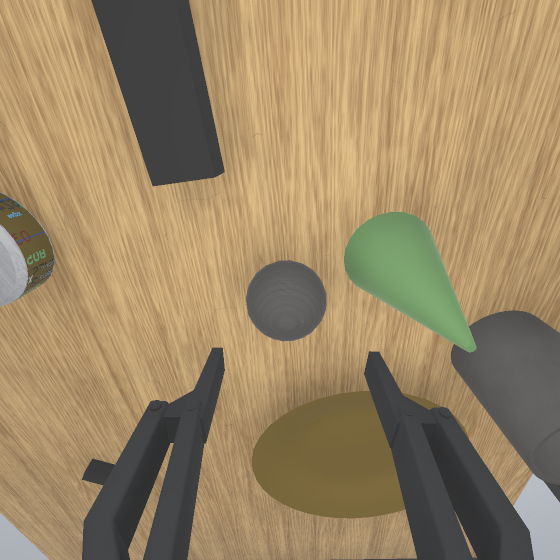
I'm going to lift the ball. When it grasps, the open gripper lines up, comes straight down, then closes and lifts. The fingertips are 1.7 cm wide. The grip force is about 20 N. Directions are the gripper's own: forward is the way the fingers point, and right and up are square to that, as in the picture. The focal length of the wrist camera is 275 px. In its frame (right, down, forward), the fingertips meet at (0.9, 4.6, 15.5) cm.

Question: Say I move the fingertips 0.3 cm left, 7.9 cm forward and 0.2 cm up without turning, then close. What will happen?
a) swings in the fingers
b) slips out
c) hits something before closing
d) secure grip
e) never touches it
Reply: d

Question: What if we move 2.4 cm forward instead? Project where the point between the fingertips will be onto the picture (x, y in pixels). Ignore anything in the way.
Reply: (293, 333)

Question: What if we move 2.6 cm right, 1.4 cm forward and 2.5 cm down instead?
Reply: (332, 376)
